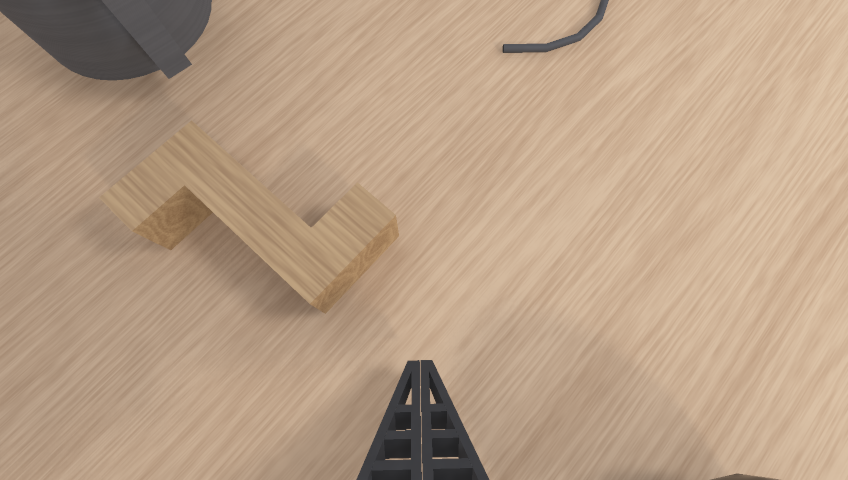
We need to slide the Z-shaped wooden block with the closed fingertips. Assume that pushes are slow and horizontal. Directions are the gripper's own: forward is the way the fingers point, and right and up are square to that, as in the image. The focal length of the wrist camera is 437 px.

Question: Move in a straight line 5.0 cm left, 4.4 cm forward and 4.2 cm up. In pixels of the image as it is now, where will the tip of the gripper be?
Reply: [295, 217]

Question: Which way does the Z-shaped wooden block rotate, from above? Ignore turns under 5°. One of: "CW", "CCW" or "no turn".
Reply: CCW
